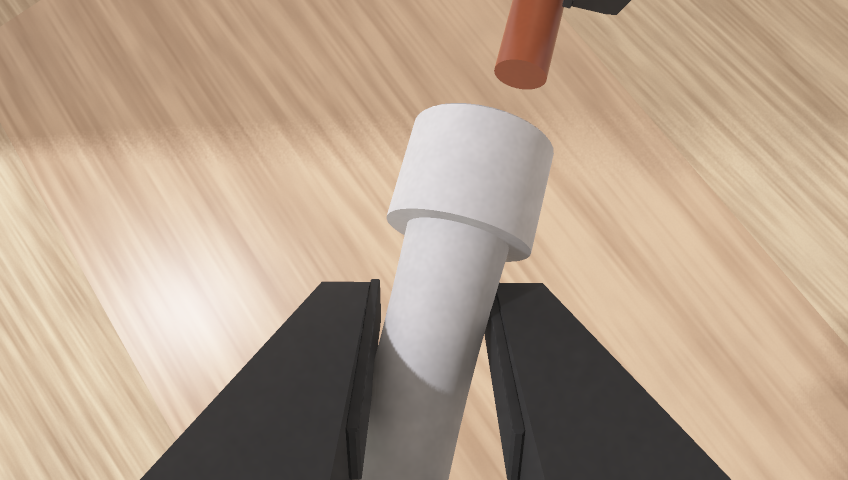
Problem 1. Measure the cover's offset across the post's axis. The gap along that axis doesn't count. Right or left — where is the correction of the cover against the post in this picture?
Right
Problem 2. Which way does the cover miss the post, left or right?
left
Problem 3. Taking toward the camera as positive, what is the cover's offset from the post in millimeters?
3 mm
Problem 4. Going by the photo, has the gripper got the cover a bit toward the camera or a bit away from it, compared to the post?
A bit toward the camera, 3 mm.
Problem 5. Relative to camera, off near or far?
Near
